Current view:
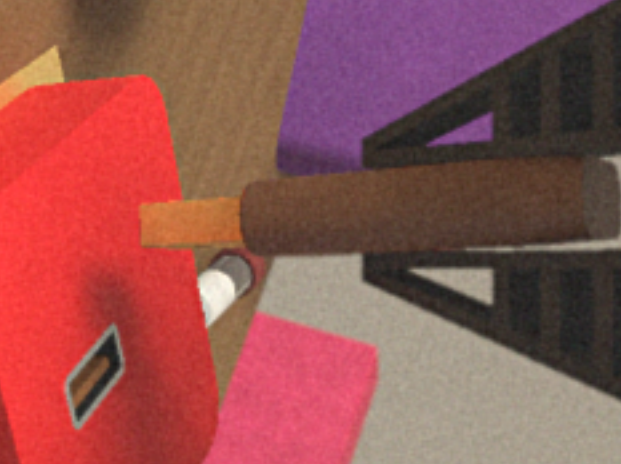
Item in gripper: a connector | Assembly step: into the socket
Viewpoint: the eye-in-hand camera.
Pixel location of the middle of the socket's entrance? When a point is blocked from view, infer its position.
[95, 375]
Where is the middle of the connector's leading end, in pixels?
[167, 227]
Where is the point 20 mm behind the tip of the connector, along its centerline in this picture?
[351, 215]
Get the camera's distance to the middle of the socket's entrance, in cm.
13.9 cm
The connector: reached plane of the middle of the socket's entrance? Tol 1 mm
No
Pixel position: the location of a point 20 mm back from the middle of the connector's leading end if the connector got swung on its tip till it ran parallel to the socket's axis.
[358, 223]
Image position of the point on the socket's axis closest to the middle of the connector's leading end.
[174, 379]
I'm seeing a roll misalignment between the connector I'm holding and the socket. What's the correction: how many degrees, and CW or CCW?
26° CCW
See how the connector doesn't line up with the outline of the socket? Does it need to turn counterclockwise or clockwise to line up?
counterclockwise
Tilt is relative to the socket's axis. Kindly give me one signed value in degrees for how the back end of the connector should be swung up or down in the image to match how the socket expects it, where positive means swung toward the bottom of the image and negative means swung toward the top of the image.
+2°
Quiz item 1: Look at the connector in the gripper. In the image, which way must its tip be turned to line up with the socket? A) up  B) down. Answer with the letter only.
A
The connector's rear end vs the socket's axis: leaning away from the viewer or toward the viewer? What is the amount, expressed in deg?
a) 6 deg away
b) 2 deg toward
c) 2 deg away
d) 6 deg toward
d
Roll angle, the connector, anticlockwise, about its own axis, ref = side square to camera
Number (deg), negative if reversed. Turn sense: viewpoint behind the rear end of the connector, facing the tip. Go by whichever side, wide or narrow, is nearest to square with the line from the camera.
-3
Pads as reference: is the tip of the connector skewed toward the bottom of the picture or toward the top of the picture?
Down
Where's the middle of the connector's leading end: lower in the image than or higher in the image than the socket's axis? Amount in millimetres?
16 mm higher
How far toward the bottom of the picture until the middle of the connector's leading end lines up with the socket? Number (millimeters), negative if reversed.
16
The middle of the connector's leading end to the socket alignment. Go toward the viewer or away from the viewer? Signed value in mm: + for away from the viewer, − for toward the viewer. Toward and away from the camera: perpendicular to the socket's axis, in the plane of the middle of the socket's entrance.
2
